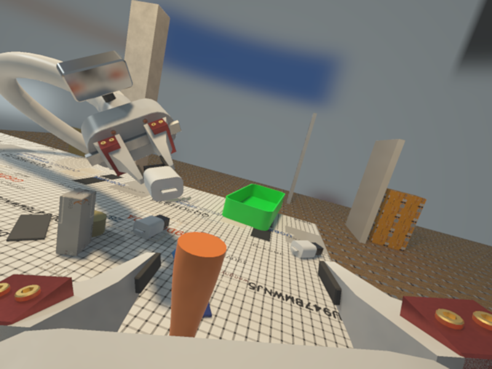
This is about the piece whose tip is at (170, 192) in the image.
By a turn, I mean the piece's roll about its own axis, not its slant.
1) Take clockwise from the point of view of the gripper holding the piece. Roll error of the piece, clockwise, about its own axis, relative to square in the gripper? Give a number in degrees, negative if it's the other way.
-18
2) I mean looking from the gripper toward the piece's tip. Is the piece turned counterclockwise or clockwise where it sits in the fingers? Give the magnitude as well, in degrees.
counterclockwise, 18°
